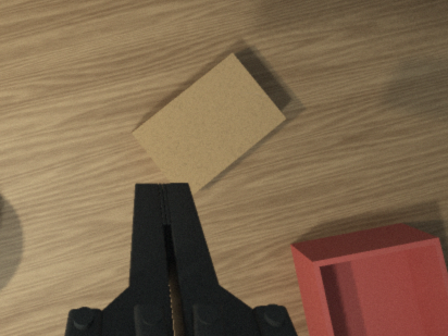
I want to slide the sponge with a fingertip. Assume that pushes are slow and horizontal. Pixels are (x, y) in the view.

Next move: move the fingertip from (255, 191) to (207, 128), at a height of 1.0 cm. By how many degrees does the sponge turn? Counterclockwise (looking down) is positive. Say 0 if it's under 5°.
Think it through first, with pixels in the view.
In the view, it goes mostly up.
The center of mass is at (205, 125).
The push's line passes through the center of mass.
Pushing up, through the center of mass, slides it with almost no turn.
Answer: 0
